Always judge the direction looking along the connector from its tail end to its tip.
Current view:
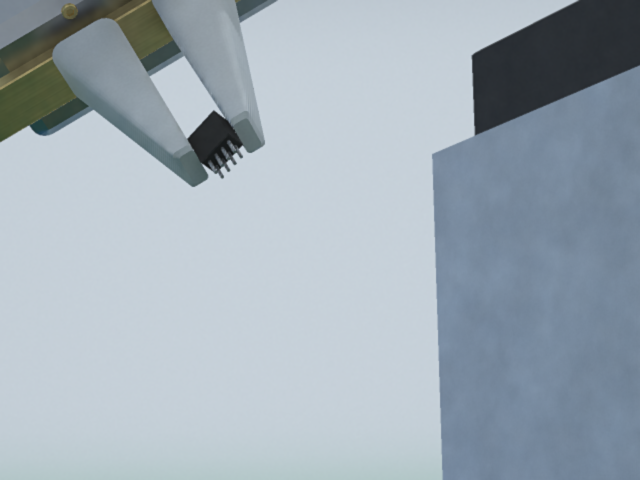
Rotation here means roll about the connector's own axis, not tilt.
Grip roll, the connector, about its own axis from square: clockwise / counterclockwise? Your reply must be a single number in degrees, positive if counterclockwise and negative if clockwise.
-20

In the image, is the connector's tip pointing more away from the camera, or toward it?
toward

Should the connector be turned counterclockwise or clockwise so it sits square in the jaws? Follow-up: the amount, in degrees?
20° counterclockwise
